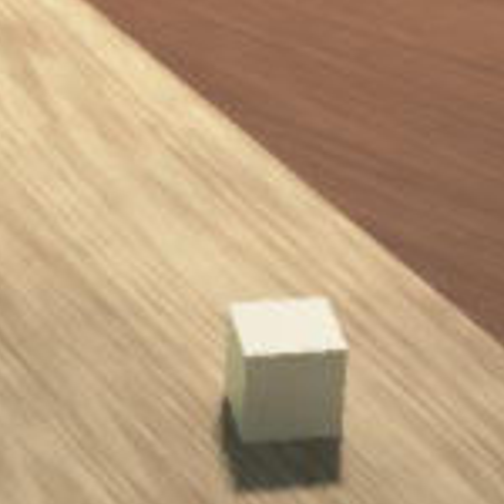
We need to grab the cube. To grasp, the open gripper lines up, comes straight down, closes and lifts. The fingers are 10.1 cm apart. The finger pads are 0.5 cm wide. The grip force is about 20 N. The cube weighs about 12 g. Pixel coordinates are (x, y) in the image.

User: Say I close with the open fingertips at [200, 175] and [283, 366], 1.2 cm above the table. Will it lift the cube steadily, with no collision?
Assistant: No.
